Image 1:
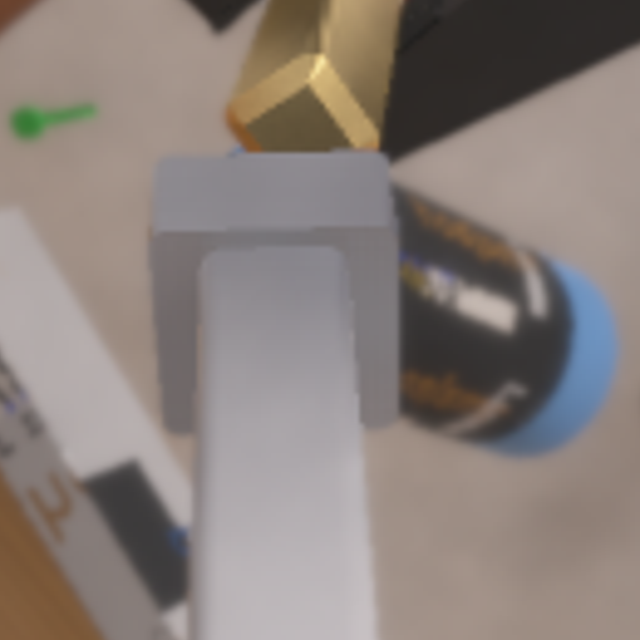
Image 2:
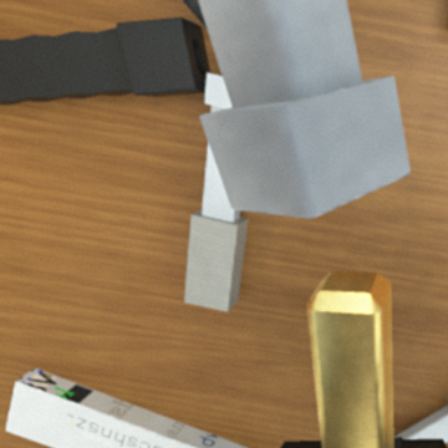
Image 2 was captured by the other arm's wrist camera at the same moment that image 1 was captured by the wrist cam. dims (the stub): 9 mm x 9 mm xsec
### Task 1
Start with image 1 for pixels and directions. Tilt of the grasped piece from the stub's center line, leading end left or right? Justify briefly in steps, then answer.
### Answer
Leading end at [275, 252]
30 mm back along its center line: [281, 520]
If it were straight, that would be at [221, 457]
The difference has a component of 74.7 px right
At about 17.8 px/mm, that's 74.7 / 17.8 = 4.2 mm
Its back end leans asin(4.2 / 30) = 8° that way, so its leading end points left
So: Left

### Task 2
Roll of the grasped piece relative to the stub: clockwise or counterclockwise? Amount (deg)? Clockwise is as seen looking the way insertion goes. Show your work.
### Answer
Across its leading end, its midline runs from [160, 256] to [389, 249]
Matched to the stub, that would run from [184, 310] to [368, 193]
So it's rolled about 34° clockwise
So: 34° clockwise

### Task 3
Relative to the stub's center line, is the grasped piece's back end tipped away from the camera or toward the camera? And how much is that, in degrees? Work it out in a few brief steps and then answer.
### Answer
If it were straight, the grasped piece would be seen about 23° from end-on
It's seen about 30° from end-on
Its back end leans 30 - 23 = 7° away from the camera, so its leading end points toward the camera
So: 7° away

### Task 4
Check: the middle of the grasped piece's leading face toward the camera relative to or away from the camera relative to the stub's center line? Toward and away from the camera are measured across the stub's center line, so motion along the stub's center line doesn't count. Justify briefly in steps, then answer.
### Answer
Image 1: leading end at [275, 252], stub at [299, 136]
Image 2: leading end at [321, 191], stub at [350, 281]
Let g be the gap along the axis, d the offset away from image 1's camera, and s the offset to the right in image 1
s ≈ 0.4 mm
In image 1 it looks 8.1 mm out along the axis: 0.34 g + 0.94 d = 8.1
In image 2 it looks 10.6 mm out along the axis: 0.9 g + 0.38 d - 0.19 s = 10.6
Solving: g = 9.7 mm, d = 5.1 mm
So: Away
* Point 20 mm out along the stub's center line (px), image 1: [271, 240]
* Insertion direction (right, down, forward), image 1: [0.02, -0.46, 0.89]
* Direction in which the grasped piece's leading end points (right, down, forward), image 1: [-0.09, -0.58, 0.81]
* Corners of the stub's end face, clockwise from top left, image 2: [331, 269], [378, 272], [370, 294], [318, 291]
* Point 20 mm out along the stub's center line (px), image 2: [339, 99]
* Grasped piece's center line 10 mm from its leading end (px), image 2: [297, 100]
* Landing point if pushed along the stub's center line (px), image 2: [327, 267]
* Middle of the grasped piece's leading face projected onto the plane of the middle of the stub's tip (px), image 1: [288, 202]

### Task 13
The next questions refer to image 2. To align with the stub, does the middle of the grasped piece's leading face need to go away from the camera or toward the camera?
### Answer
Toward
